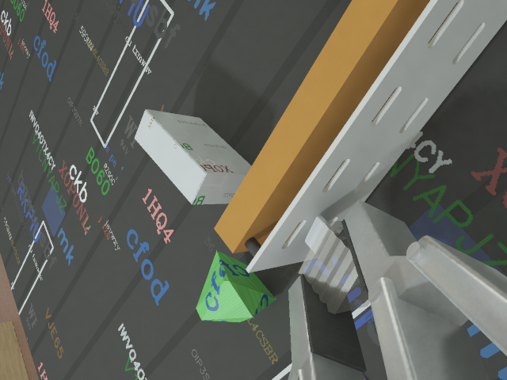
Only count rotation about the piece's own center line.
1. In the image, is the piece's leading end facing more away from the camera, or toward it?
Away
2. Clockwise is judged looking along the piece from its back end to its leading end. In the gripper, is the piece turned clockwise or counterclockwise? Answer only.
Counterclockwise
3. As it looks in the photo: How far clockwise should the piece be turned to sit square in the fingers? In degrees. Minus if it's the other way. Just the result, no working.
9
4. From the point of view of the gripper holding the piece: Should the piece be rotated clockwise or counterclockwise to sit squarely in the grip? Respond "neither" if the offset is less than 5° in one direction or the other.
Clockwise
